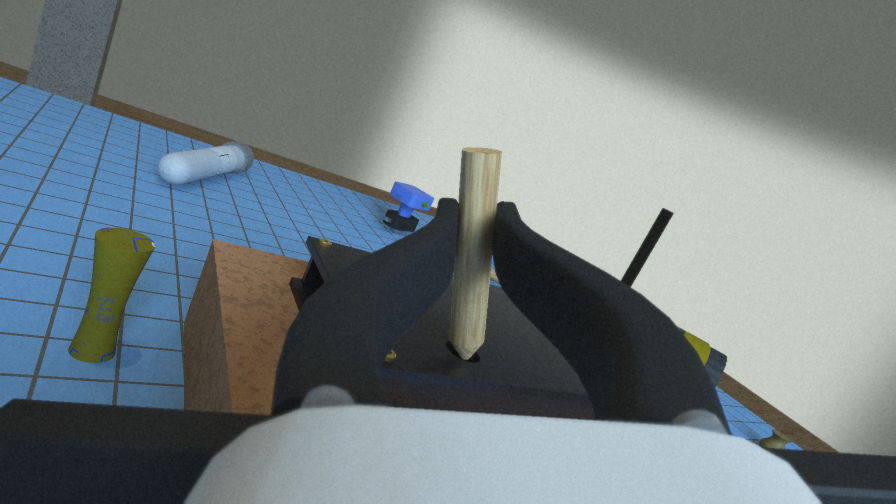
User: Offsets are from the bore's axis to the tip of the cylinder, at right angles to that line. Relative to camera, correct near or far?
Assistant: Far
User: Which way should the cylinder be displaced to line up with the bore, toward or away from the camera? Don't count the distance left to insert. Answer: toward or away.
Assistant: away
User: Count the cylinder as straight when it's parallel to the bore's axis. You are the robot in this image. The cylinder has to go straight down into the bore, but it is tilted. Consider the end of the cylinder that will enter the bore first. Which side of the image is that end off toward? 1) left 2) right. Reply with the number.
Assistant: 2
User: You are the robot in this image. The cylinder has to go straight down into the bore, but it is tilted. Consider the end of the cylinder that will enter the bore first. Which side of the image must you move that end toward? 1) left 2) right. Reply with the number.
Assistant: 1
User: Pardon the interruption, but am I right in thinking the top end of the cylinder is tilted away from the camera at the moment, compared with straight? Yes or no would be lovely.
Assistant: No
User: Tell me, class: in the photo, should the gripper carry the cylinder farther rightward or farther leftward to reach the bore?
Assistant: It should carry it farther leftward.
